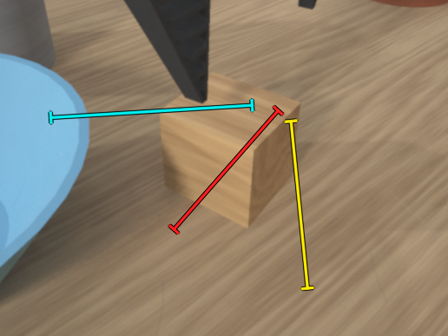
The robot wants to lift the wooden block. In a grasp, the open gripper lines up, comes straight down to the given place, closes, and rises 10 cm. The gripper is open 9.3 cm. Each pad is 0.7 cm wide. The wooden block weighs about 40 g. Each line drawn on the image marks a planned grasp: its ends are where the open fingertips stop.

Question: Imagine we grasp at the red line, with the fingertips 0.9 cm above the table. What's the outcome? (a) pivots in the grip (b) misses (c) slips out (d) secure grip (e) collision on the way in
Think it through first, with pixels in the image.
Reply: Open fingertips: (173, 229) and (278, 110)
Way in: clear.
The fingers overlap it by 3.1 cm from their tips.
Width at the pads: 3.7 cm
Once gripped, the pads press on it head-on.
Weight: about 40 g
Center of mass: (229, 146), 0.0 cm horizontally from the middle of where it's gripped
The pads can hold that.
Answer: d
